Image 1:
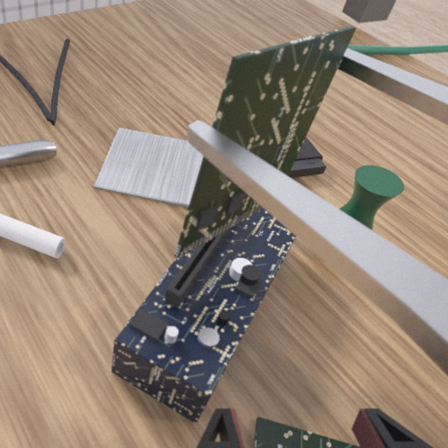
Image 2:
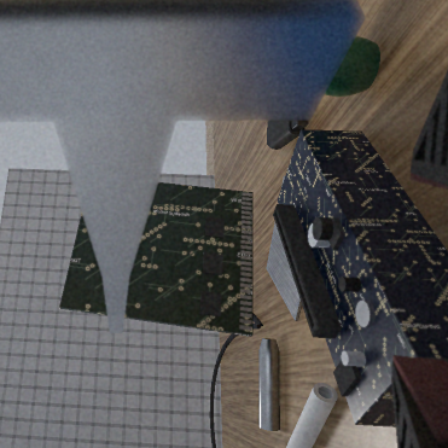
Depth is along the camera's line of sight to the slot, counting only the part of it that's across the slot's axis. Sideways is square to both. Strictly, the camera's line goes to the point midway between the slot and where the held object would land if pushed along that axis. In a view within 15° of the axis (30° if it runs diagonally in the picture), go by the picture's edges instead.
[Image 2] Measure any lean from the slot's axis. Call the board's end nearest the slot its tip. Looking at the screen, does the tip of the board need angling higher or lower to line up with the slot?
Higher
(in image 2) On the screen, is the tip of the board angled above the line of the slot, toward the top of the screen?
No
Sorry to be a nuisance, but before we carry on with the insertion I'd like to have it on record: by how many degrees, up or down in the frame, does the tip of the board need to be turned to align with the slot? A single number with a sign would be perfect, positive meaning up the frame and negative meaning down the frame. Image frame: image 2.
+5°
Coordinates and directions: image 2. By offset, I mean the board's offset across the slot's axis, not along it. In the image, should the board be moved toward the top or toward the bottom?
Bottom
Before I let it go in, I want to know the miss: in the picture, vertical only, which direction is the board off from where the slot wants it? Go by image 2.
Up
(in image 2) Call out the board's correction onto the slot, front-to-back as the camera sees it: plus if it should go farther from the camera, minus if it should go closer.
+7 mm
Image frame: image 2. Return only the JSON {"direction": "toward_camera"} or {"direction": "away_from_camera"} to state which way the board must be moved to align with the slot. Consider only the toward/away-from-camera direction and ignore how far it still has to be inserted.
{"direction": "away_from_camera"}
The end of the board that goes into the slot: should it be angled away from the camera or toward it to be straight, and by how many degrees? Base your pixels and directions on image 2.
Away from the camera, 4°
